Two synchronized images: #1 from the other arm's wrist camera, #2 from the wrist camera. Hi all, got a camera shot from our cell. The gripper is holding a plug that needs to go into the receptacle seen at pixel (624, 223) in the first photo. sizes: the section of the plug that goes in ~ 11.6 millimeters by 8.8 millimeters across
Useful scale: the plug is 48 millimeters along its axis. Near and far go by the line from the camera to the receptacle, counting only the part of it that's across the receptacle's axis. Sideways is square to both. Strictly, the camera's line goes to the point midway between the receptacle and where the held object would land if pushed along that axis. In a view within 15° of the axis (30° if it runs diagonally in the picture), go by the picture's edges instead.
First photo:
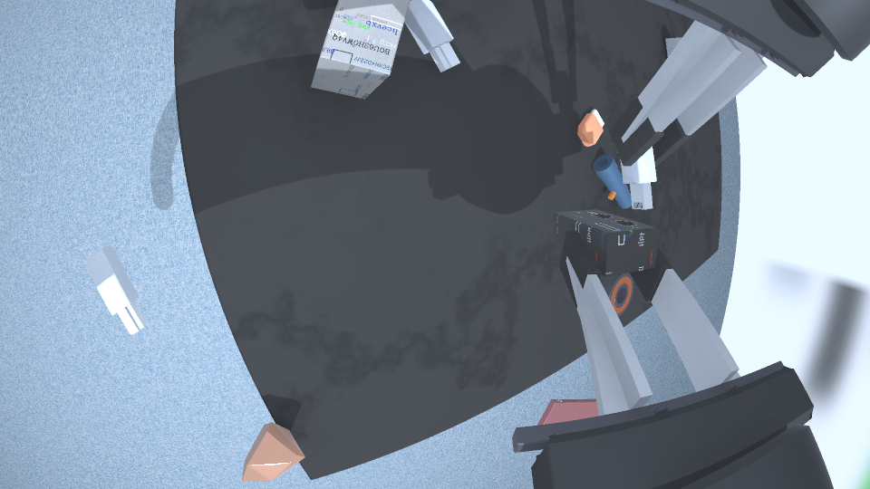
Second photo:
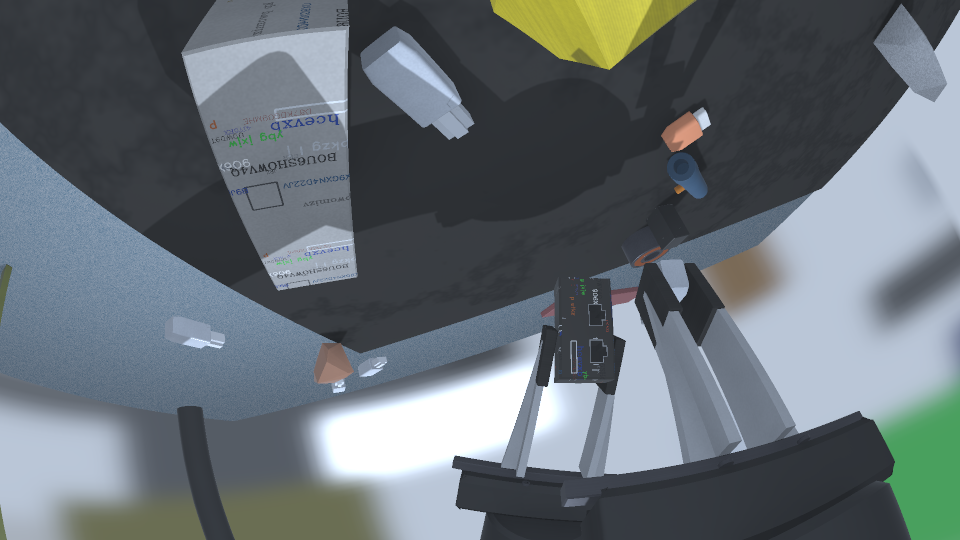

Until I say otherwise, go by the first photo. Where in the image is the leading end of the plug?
(642, 208)

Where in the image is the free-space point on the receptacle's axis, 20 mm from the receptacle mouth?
(624, 182)

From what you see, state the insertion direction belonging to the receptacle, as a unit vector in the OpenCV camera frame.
[0.09, 0.96, 0.27]

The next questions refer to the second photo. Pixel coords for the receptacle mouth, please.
(596, 351)

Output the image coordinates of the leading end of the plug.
(645, 314)

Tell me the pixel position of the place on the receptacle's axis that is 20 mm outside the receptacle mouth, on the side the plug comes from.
(606, 343)

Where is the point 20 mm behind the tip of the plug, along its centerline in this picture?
(656, 299)

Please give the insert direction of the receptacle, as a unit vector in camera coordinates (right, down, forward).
[0.04, 0.38, 0.92]

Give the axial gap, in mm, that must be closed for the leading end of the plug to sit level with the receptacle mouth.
2.6 mm

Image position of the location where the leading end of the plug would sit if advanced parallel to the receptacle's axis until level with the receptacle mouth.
(643, 316)

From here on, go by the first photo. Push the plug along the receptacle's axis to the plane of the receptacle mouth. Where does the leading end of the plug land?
(642, 212)

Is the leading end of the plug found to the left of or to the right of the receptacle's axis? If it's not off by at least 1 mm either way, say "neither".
Right

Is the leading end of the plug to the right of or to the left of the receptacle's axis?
Right

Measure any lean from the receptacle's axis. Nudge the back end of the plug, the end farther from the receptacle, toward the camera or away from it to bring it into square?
Toward the camera

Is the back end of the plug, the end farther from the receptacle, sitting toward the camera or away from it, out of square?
Away from it

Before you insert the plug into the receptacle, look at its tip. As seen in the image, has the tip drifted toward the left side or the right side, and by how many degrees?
The right side, 6 degrees

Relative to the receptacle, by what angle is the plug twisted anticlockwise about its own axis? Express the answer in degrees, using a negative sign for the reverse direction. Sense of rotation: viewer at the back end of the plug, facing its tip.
+3

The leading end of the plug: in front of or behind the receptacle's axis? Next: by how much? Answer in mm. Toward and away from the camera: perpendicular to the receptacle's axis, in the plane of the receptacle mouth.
33.9 mm behind

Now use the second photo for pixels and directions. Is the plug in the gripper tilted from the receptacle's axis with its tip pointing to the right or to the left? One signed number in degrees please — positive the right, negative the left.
+3

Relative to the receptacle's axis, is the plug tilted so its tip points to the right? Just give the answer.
Yes

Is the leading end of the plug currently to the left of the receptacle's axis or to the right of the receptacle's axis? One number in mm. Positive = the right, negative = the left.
+30.0
